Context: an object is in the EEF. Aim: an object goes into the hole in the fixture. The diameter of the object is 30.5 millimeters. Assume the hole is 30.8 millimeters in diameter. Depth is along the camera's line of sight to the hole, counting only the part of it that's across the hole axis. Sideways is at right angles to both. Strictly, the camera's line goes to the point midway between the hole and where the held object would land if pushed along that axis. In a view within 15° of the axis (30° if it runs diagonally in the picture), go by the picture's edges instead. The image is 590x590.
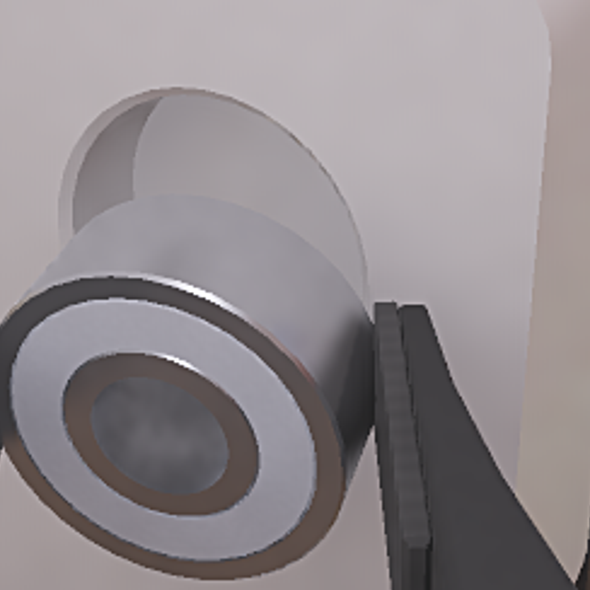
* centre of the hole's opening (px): (204, 258)
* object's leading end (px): (212, 348)
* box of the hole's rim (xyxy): [66, 98, 357, 407]
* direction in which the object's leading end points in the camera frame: [0.27, -0.44, 0.86]
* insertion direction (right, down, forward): [0.41, -0.29, 0.86]
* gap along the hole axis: 8 mm
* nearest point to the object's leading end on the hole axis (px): (159, 294)
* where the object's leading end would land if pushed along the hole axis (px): (255, 308)
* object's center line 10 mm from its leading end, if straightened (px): (149, 405)
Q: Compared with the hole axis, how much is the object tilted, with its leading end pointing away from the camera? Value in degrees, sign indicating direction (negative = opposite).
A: 0
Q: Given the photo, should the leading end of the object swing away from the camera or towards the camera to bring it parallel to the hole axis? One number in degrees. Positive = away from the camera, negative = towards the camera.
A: 0
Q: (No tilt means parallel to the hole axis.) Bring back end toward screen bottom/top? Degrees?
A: Toward screen top, 12°
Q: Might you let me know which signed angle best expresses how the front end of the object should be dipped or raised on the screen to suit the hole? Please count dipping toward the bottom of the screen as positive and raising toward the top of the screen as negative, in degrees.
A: +12°
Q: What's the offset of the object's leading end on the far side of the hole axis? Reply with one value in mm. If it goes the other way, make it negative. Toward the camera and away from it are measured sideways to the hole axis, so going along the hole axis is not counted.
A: -1
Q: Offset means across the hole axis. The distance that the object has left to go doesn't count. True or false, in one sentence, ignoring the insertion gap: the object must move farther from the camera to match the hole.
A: True, it must move farther from the camera.
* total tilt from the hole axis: 12°
